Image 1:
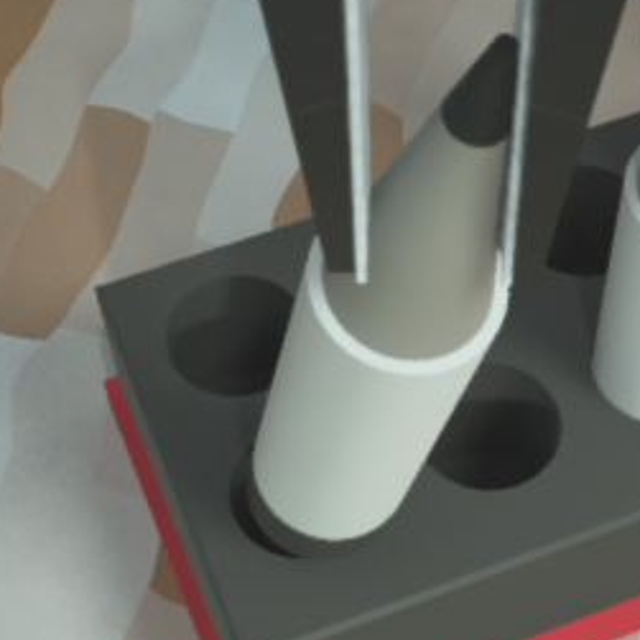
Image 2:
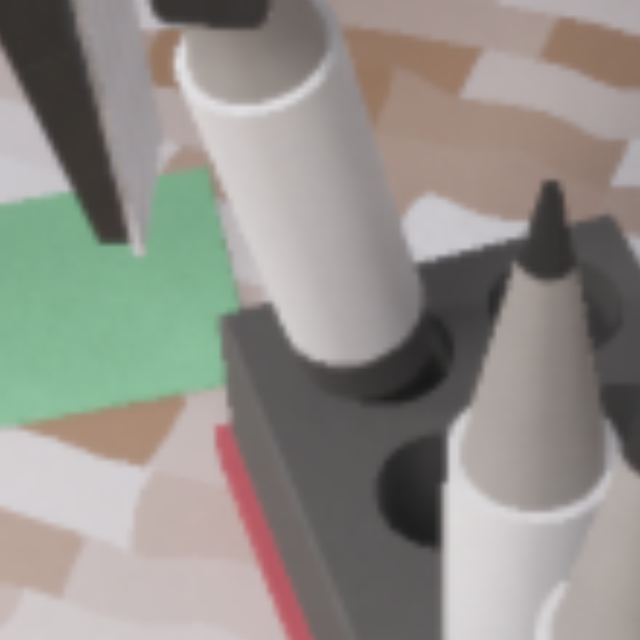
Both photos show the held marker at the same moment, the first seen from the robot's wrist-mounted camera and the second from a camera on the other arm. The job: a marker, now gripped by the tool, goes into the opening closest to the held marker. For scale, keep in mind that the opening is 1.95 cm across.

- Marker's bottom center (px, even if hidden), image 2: (367, 343)
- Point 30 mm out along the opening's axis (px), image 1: (291, 366)
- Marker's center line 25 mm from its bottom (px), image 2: (328, 240)
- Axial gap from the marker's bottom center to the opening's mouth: 4.2 mm
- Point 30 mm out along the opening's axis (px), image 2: (380, 196)
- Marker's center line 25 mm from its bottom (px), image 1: (349, 421)
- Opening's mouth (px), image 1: (304, 490)
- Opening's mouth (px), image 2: (384, 352)
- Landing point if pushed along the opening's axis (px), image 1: (322, 505)
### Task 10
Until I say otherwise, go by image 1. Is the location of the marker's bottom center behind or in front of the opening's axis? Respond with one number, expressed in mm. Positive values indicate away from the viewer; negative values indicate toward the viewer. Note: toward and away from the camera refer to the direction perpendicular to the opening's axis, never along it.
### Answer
-2.4
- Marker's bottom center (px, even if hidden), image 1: (321, 490)
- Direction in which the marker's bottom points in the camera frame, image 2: [0.13, 0.47, 0.87]
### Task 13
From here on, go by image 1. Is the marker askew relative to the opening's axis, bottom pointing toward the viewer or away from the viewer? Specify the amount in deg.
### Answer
Away, 11 degrees
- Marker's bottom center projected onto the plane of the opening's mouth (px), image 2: (367, 364)
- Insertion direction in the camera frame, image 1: [-0.02, 0.48, 0.88]
